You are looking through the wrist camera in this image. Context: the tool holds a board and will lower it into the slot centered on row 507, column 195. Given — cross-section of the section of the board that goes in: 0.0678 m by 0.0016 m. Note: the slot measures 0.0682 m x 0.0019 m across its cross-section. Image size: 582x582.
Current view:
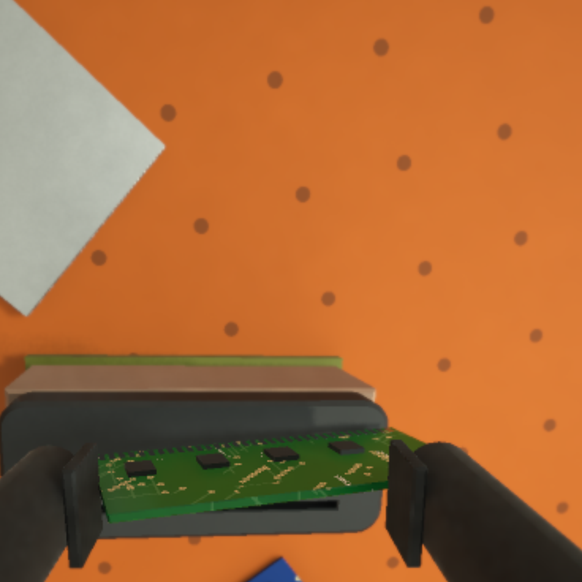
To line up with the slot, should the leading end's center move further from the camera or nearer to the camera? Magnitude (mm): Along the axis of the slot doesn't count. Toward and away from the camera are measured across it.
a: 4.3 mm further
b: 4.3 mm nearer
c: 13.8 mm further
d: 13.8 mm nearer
c

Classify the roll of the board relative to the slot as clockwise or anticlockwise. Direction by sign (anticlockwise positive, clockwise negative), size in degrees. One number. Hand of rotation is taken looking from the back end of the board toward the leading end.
2.1

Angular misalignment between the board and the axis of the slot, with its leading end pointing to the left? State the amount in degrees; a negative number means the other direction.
9.4

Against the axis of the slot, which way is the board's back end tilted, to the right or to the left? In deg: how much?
9.4 deg right

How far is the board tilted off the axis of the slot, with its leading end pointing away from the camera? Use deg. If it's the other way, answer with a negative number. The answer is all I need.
-3.0

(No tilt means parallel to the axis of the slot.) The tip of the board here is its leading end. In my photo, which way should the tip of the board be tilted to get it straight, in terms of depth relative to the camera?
Away from the camera

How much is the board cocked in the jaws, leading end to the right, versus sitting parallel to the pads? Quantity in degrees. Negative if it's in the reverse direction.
-17.4
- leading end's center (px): (250, 443)
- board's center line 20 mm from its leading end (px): (283, 472)
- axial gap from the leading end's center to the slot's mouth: 9.1 mm
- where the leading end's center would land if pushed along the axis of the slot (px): (244, 433)
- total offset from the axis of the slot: 21.2 mm
